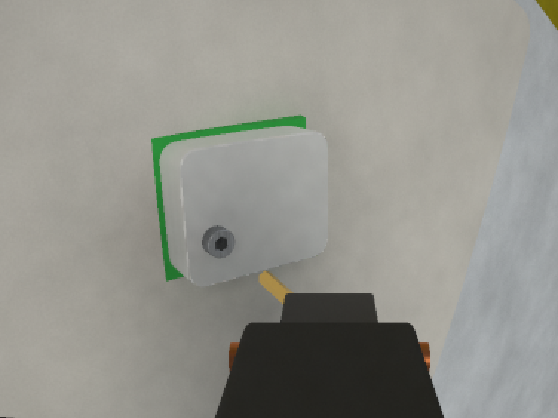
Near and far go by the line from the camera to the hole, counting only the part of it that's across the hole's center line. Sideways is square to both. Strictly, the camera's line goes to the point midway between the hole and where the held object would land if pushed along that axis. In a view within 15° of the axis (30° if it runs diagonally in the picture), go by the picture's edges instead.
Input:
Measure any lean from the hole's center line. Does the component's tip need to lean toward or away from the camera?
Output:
It needs to lean away from the camera.

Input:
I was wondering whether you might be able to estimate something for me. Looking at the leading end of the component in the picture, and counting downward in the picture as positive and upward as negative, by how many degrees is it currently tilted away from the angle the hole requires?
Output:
-6°

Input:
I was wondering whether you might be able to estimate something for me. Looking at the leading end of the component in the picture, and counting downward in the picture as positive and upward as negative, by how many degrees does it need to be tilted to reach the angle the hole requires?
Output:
+6°

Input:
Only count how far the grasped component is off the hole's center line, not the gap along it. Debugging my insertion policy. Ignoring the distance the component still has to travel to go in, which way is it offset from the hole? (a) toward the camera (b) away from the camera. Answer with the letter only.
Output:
a

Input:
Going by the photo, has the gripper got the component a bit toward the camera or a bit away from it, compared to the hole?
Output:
A bit toward the camera, 5.8 mm.

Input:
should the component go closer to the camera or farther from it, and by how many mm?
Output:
farther from the camera, 5.8 mm
